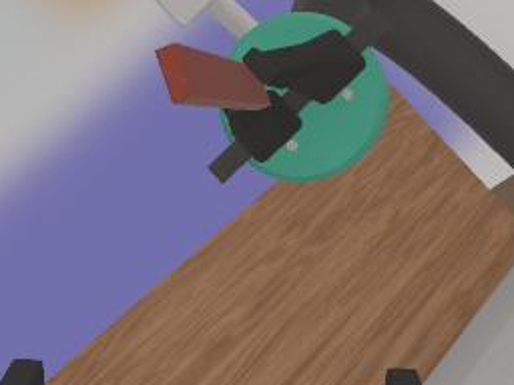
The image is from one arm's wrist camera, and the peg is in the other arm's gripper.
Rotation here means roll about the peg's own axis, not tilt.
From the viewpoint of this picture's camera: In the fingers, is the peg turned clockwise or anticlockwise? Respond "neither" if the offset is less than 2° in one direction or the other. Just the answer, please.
clockwise
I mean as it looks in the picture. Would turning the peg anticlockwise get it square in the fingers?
yes
